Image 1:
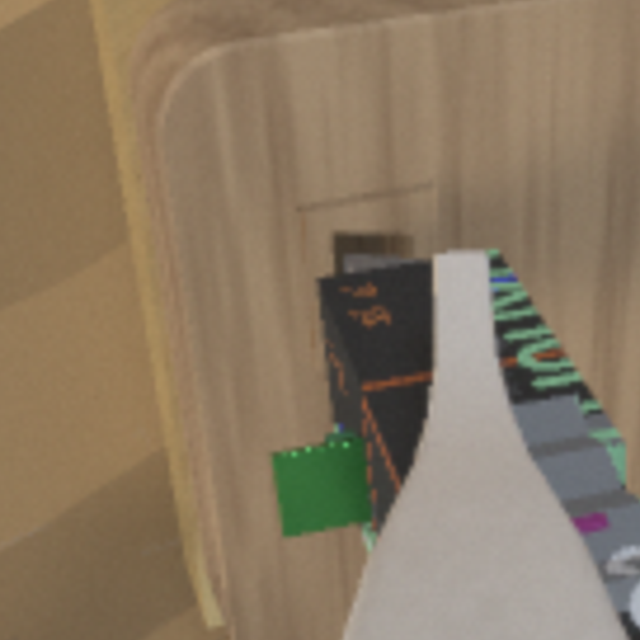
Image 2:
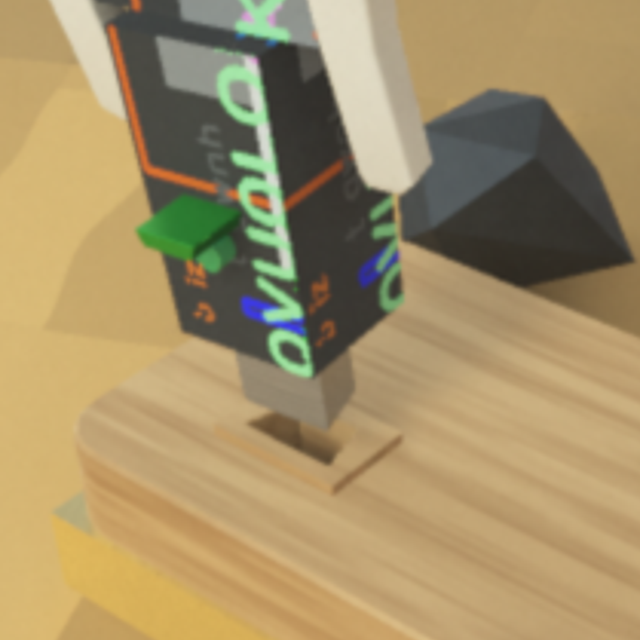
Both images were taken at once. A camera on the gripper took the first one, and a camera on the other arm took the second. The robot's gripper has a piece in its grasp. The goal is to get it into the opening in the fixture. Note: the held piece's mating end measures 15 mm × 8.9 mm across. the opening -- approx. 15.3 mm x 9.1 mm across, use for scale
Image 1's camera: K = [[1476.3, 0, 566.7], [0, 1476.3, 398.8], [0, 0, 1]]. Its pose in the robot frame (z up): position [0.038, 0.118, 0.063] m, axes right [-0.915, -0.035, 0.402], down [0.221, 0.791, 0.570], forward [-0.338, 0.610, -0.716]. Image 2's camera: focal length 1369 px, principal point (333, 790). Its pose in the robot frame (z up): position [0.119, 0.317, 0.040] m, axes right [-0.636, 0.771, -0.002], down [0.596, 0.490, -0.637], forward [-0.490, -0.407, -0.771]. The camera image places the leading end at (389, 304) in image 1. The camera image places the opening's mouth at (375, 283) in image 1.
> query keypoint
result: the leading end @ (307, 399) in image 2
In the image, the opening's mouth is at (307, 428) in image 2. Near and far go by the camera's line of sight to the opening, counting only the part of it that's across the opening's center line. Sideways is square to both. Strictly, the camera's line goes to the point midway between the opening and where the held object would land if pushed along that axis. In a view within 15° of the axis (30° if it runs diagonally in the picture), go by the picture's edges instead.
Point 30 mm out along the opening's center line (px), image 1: (468, 436)
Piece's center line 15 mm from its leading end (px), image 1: (420, 369)
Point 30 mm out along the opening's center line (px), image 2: (303, 223)
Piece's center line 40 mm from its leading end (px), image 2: (253, 104)
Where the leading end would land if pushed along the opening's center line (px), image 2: (307, 428)
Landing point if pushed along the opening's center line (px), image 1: (376, 283)

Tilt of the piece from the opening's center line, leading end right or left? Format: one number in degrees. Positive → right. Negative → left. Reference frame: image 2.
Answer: 8

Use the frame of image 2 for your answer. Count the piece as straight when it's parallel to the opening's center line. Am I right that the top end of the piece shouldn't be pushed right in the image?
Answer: No

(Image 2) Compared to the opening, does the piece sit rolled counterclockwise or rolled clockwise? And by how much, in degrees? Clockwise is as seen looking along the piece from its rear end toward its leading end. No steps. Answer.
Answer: Counterclockwise, 1 degree

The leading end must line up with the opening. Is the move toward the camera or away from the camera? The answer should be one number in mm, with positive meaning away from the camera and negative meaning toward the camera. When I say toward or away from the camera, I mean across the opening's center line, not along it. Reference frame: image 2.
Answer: 0.0

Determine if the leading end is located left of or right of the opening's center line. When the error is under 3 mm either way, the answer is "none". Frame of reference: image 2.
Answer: none
